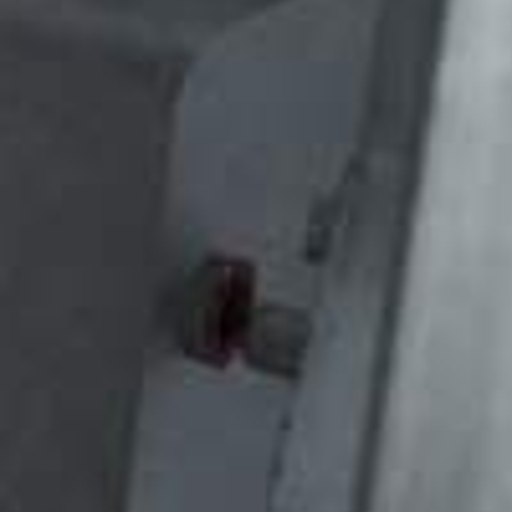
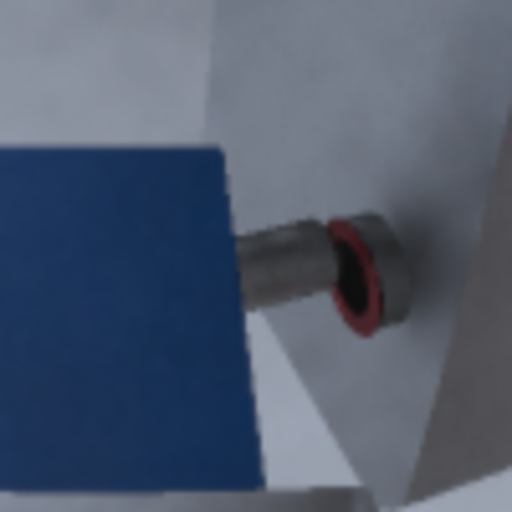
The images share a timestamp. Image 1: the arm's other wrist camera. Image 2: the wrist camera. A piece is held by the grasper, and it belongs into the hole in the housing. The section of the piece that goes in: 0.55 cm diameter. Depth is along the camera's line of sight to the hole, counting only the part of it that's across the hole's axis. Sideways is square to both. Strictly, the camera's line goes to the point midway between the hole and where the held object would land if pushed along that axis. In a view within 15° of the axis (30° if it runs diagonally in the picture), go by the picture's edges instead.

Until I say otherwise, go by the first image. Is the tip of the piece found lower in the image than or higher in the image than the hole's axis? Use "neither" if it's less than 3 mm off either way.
neither
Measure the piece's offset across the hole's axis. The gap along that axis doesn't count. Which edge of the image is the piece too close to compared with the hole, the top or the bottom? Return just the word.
bottom
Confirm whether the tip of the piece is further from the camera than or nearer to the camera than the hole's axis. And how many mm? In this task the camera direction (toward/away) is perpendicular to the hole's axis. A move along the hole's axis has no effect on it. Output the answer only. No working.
2 mm further
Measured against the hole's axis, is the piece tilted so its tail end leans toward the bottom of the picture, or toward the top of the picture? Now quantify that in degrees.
1° down
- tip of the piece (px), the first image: (249, 331)
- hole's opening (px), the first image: (231, 314)
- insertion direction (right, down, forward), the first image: [-0.94, -0.24, 0.24]
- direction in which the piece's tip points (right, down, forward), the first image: [-0.93, -0.27, 0.24]
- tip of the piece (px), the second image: (329, 251)
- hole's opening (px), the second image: (350, 277)
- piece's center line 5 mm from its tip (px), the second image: (265, 268)
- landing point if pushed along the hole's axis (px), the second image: (344, 247)
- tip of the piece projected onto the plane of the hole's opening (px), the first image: (237, 328)
